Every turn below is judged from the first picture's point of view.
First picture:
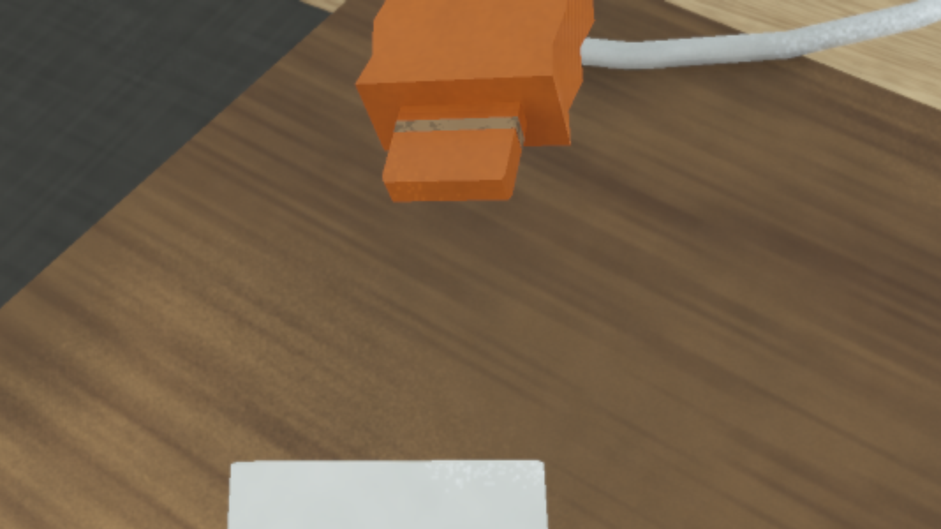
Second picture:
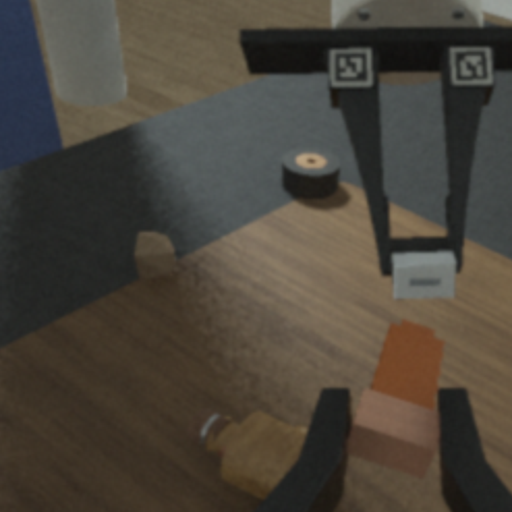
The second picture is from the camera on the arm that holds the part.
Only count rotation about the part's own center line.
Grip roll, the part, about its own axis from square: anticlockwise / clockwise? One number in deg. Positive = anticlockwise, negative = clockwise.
+17.6

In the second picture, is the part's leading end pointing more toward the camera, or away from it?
away
